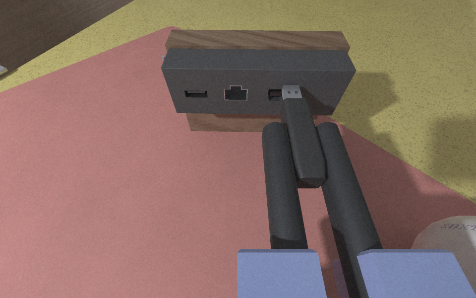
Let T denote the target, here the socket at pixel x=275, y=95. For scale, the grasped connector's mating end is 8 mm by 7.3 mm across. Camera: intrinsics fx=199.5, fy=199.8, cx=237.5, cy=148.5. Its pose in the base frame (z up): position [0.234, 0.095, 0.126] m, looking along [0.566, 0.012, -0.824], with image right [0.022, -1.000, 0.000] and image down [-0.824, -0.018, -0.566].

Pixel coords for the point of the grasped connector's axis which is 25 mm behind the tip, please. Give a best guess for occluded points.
[297, 127]

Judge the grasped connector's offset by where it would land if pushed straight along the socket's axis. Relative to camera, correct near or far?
Far

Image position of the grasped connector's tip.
[289, 90]

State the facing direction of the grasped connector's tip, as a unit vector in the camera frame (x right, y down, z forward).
[0.00, -0.82, 0.57]

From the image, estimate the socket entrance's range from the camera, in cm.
11.6 cm

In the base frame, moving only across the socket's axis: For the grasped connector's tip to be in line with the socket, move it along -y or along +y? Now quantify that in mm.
6 mm +y

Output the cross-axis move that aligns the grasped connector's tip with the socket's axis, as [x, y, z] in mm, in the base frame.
[0.0, 6.2, -5.1]

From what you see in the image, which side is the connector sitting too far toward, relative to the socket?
The right

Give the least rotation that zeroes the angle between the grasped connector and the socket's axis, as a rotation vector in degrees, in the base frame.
[0, 0, -1]

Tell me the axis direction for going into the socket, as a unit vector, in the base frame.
[1.00, 0.00, 0.00]

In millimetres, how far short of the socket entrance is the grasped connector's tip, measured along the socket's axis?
2 mm
